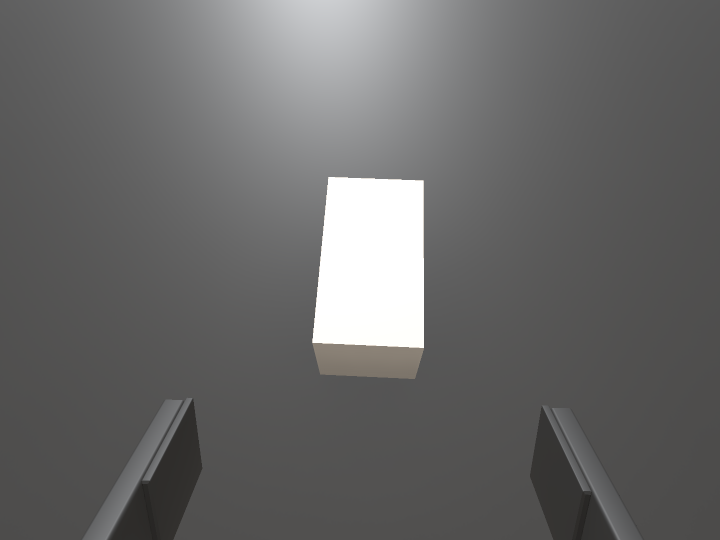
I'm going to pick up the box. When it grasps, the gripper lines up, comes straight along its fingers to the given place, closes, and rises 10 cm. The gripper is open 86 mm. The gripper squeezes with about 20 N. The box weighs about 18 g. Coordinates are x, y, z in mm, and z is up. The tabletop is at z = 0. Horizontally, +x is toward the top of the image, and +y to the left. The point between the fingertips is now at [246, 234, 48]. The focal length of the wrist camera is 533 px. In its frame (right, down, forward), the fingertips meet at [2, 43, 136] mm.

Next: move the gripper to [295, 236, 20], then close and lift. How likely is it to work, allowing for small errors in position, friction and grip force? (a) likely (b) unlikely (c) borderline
a

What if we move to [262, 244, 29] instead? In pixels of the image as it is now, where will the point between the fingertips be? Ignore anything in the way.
[330, 391]

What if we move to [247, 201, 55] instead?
[501, 426]
